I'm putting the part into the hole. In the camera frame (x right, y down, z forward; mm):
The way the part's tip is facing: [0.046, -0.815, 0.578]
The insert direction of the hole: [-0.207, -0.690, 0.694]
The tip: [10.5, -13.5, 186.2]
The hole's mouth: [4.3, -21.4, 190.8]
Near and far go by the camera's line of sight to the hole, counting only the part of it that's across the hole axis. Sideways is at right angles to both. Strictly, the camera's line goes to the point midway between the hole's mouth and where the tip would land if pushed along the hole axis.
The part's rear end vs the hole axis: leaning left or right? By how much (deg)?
16.7 degrees left

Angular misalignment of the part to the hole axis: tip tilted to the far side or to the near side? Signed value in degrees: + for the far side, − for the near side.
-5.3

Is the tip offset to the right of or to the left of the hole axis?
right

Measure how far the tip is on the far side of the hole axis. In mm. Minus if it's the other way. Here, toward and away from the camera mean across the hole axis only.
3
